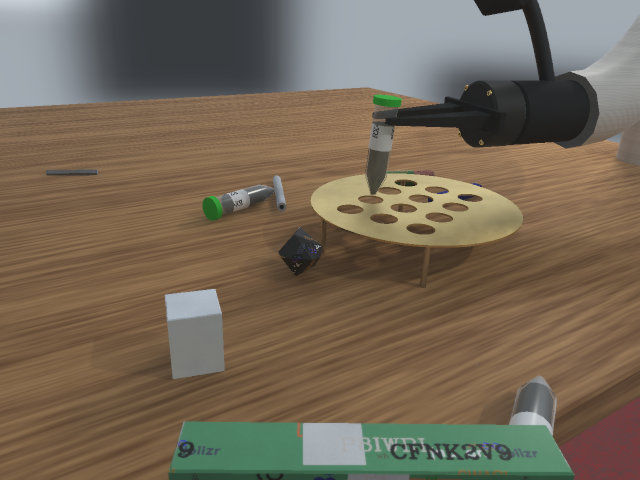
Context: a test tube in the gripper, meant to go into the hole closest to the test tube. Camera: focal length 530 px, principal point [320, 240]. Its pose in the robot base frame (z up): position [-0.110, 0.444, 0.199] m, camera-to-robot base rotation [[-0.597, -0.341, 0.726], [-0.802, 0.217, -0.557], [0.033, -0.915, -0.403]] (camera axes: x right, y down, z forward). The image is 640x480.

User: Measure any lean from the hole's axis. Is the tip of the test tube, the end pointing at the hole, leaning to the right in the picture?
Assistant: No
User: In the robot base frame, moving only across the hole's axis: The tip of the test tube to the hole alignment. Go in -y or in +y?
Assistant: +y
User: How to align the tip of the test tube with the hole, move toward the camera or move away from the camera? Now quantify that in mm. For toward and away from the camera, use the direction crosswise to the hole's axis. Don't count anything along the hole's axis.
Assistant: Unclear from this view: somewhere between 9 mm toward and 3 mm away. A closer look or another angle would help.
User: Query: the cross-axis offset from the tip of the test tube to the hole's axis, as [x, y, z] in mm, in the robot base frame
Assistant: [0.4, 1.9, 0.0]
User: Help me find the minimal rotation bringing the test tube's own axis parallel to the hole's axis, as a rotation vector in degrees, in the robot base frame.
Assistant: [-3, 3, 0]
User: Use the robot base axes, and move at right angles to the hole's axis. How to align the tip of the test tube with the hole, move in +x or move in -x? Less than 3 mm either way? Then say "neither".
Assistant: neither
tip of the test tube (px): [372, 194]
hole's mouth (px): [370, 199]
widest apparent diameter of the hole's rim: 25 px
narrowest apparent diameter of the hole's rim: 8 px
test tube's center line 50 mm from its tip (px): [381, 141]
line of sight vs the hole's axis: 71.0°
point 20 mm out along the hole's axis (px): [372, 178]
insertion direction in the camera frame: [-0.03, 0.91, 0.40]
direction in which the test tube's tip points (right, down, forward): [-0.10, 0.91, 0.40]
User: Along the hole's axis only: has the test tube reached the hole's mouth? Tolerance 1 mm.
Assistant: no
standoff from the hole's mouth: 4 mm
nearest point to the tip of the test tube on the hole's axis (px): [371, 194]
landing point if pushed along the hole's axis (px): [372, 199]
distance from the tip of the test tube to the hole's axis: 2 mm
